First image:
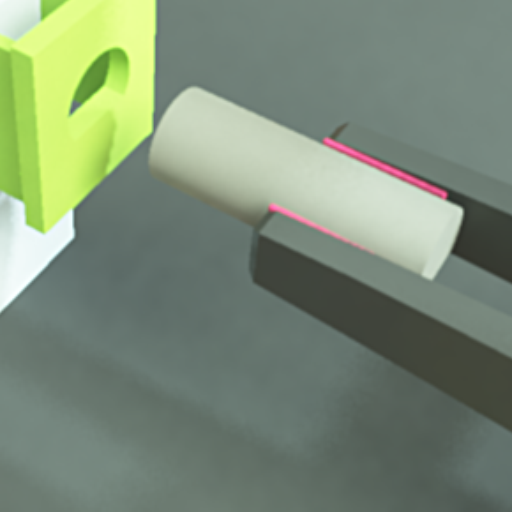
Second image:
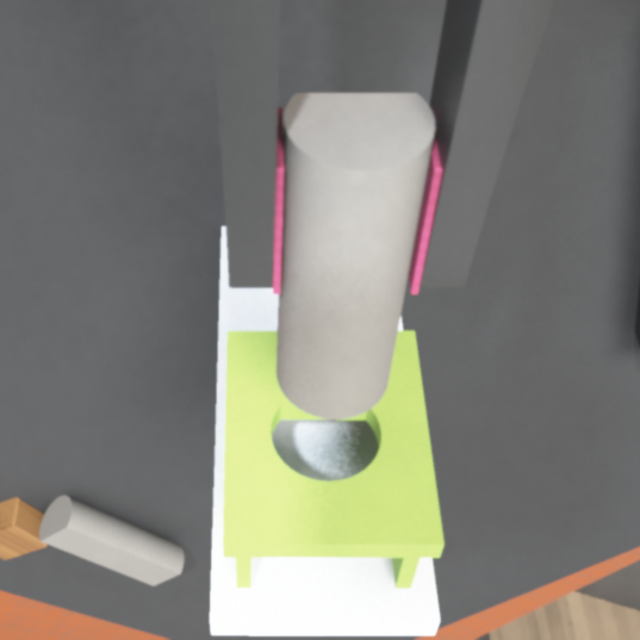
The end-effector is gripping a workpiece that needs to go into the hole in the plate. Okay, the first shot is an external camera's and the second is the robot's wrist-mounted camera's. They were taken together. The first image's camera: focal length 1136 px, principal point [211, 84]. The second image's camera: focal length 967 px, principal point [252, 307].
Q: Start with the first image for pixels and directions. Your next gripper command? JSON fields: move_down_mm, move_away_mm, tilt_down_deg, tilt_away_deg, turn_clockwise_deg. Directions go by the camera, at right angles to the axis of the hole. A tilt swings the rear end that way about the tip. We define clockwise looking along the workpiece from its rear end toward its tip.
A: {"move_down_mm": -0.2, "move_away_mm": -0.2, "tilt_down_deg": 0, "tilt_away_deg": 0, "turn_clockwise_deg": 0}
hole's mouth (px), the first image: [99, 94]
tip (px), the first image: [177, 133]
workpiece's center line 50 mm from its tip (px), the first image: [414, 246]
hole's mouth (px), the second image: [326, 432]
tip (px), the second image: [332, 372]
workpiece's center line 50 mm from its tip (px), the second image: [356, 147]
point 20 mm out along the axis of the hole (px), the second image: [332, 368]
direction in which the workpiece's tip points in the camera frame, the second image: [0.00, 0.64, 0.77]
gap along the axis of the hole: 18.4 mm
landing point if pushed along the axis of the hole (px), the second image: [326, 430]
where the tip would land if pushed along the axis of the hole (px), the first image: [99, 96]
